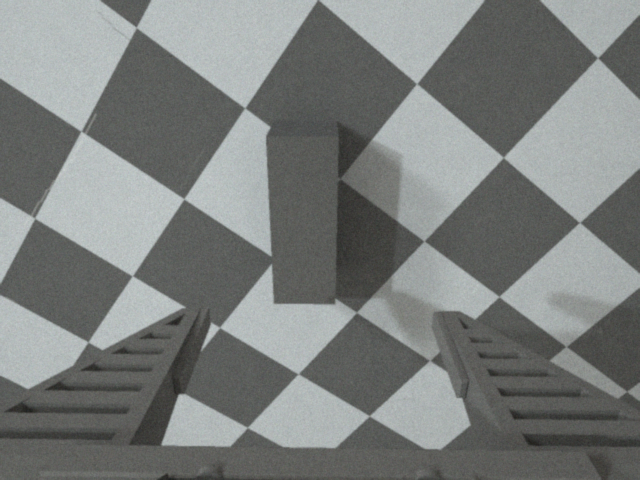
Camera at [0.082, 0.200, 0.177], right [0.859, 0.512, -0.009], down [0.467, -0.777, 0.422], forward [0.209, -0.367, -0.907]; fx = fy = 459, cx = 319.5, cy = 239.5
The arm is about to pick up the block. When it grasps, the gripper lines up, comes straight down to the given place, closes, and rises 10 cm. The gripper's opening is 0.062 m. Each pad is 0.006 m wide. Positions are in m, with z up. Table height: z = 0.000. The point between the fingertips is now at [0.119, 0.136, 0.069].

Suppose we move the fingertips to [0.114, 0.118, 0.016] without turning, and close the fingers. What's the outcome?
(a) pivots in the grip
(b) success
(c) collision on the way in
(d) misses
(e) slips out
b
